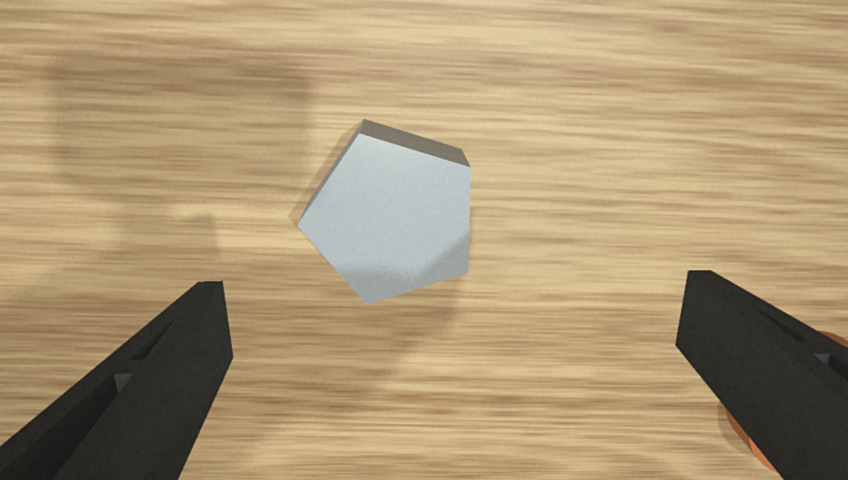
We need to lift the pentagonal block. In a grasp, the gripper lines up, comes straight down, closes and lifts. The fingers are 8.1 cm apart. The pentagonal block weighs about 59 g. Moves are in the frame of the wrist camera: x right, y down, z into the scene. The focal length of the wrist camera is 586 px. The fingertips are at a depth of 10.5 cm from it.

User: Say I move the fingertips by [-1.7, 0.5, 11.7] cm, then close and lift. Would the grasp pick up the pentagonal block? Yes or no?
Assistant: No

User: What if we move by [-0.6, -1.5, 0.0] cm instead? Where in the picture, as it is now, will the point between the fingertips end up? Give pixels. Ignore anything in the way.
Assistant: [424, 232]

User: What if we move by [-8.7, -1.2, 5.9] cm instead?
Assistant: [135, 245]

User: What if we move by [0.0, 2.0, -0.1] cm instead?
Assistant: [458, 426]

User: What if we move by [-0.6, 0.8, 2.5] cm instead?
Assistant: [426, 338]

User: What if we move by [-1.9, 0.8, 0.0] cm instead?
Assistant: [352, 361]

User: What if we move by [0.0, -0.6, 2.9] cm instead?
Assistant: [450, 272]
